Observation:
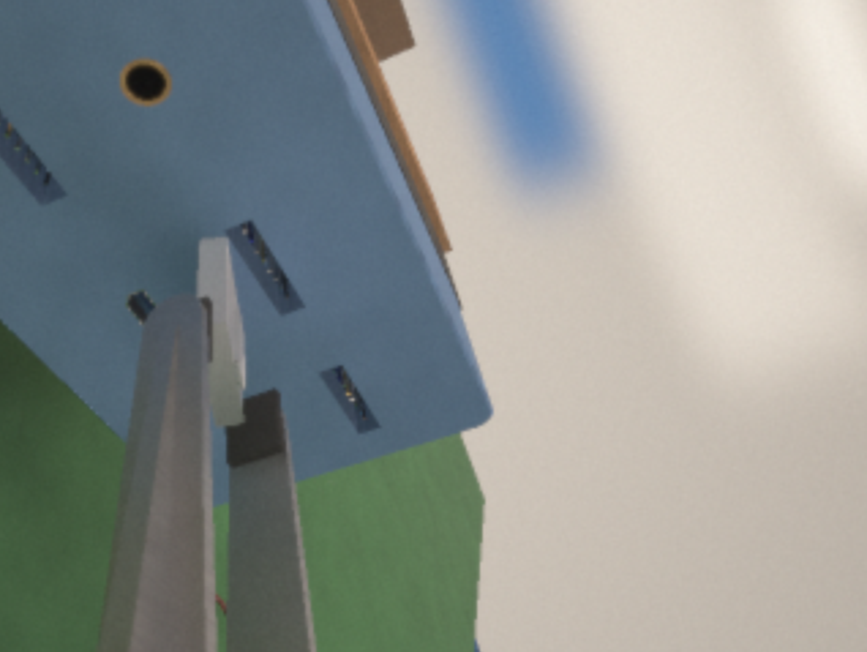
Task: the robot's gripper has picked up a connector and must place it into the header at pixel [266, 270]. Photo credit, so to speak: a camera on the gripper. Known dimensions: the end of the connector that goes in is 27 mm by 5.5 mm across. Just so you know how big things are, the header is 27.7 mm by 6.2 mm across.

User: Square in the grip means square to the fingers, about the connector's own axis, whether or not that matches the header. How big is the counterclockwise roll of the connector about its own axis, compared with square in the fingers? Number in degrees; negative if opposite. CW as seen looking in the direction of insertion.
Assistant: -19.8
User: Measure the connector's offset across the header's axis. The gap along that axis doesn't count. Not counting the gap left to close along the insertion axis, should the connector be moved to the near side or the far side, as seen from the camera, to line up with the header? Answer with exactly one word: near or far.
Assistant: near
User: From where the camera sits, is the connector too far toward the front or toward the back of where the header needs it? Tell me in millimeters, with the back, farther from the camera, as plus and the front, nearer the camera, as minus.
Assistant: +3.5 mm
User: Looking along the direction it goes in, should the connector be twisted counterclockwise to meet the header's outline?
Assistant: Yes.
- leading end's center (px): [222, 286]
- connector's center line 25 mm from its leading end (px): [220, 373]
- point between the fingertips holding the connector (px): [219, 356]
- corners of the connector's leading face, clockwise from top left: [200, 238], [226, 236], [242, 330], [218, 332]
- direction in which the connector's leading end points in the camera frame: [-0.02, -0.64, 0.77]
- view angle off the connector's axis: 41.1 degrees
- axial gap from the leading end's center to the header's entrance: 0.8 mm
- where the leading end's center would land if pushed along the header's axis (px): [222, 284]
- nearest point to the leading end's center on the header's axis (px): [267, 273]
